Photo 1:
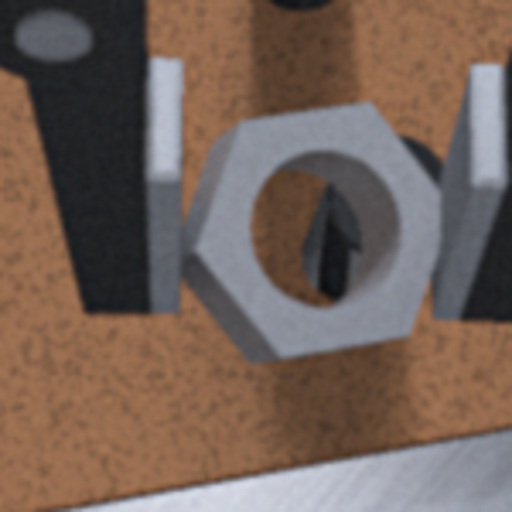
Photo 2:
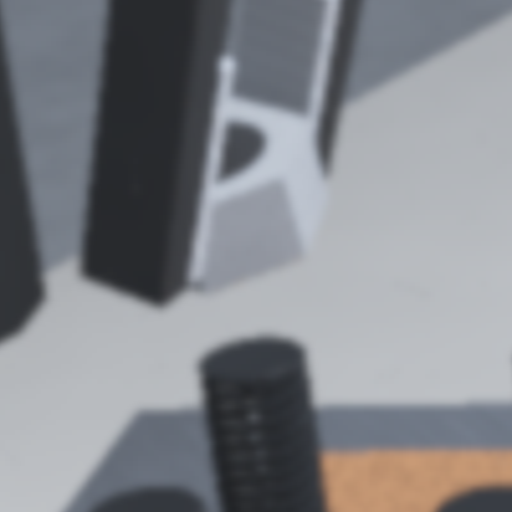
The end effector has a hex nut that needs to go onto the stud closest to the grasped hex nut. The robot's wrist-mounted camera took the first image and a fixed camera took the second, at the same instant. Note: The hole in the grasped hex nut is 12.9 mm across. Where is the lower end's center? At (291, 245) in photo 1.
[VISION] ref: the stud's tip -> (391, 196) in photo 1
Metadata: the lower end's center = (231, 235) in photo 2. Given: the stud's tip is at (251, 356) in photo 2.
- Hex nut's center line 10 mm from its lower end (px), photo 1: (325, 230)
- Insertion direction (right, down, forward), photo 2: [0.16, 0.91, 0.39]

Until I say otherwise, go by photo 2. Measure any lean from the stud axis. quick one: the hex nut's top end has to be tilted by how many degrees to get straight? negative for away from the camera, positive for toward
-11°
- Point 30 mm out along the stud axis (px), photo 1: (432, 133)
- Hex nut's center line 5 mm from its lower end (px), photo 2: (219, 196)

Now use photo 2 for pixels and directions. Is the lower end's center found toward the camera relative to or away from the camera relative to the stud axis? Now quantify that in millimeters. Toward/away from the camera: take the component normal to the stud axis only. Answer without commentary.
Away, 11 mm

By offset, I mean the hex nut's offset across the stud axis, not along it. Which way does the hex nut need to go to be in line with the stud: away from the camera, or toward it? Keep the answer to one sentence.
It needs to go toward the camera.
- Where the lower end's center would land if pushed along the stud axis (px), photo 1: (286, 258)
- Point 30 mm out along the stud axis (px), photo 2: (209, 80)
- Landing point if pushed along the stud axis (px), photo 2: (243, 318)

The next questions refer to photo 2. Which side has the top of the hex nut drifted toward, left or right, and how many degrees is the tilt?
Left, 7°

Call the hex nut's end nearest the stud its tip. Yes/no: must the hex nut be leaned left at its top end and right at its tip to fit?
no
